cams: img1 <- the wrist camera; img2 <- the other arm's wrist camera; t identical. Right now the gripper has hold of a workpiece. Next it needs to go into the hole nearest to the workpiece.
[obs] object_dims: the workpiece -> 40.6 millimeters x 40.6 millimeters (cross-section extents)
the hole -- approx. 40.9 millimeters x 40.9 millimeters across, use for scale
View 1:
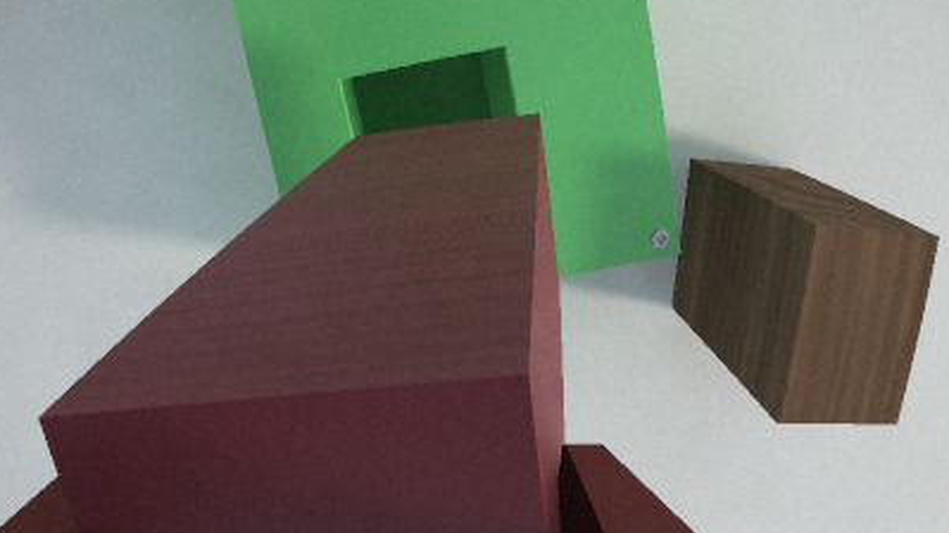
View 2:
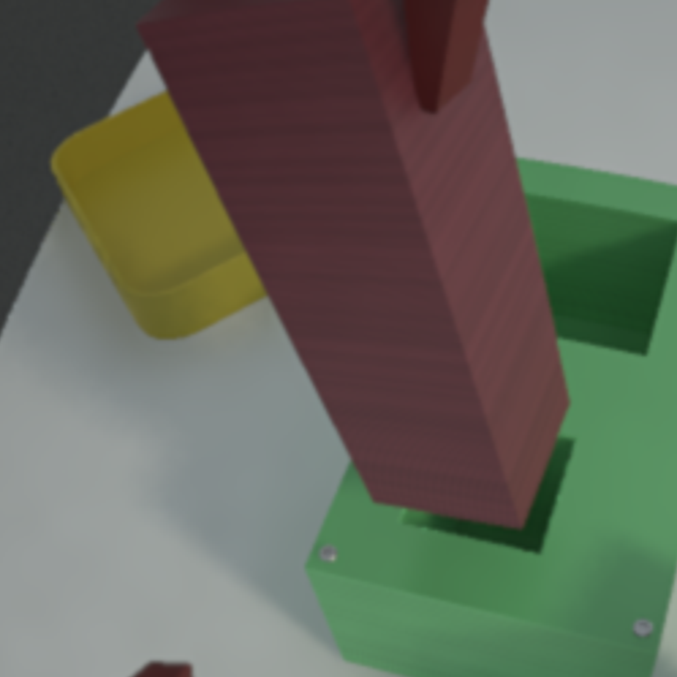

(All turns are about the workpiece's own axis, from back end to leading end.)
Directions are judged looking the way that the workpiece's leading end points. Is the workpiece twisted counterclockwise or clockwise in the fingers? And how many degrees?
Counterclockwise, 11°

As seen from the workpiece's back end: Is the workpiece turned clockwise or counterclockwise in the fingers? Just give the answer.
Counterclockwise
